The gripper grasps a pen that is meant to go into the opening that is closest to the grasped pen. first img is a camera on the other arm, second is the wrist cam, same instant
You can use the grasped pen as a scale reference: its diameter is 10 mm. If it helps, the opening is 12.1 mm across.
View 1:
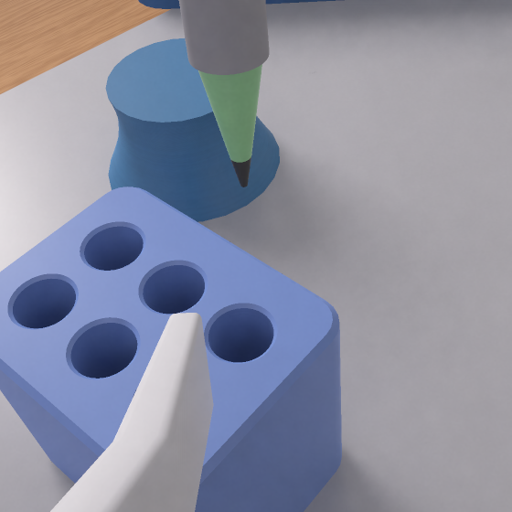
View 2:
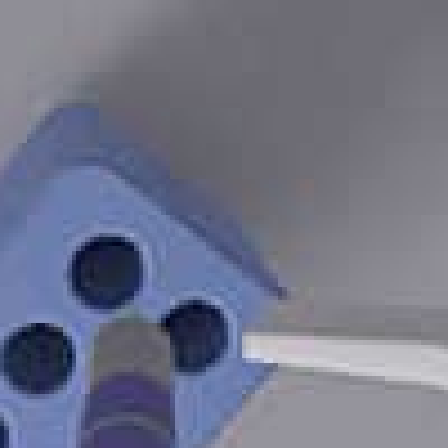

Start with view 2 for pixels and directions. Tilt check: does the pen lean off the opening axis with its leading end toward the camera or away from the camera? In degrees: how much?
Away, 2 degrees

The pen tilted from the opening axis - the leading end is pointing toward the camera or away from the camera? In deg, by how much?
Away, 2 degrees

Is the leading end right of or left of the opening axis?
Right

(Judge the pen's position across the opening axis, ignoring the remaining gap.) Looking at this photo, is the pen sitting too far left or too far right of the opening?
It's sitting too far right.

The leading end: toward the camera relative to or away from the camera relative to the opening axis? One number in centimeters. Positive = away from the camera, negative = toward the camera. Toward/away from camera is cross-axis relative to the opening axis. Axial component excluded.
-0.44

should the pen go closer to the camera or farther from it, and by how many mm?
farther from the camera, 4.4 mm

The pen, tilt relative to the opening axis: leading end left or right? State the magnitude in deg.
Right, 6 degrees

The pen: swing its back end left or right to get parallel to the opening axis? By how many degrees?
Right, 6 degrees
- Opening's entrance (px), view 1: (240, 332)
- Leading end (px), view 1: (244, 185)
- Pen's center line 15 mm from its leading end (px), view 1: (233, 91)
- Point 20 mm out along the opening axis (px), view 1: (226, 261)
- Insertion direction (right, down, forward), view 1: [0.05, 0.65, 0.76]
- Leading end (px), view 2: (133, 310)
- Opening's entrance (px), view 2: (108, 273)
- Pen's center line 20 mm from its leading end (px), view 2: (131, 356)
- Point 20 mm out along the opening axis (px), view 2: (119, 309)
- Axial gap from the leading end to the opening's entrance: 3.71 cm
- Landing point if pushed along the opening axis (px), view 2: (110, 243)
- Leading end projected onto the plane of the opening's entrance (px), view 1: (266, 333)

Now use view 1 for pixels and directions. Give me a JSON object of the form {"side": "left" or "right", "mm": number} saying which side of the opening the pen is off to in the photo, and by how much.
{"side": "right", "mm": 4.6}

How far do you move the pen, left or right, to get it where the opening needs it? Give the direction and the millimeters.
4.6 mm left
